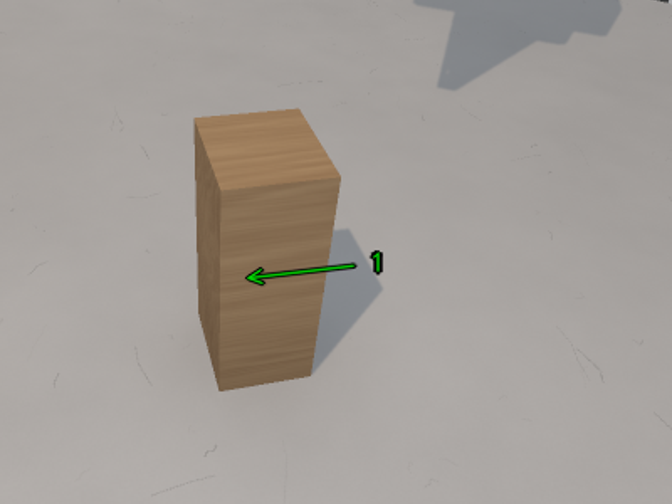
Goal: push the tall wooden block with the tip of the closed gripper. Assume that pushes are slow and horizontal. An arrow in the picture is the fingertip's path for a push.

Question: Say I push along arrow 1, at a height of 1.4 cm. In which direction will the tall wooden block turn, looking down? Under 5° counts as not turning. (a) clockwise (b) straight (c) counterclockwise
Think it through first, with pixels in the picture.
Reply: The push goes from [353, 265] to [248, 278].
In the picture, it goes mostly left.
The center of mass is at [257, 257]. Projected to the push's height, it's at [254, 311].
The push's line passes above the center of mass.
Pushing left, above the center of mass, turns it counterclockwise.
Answer: c
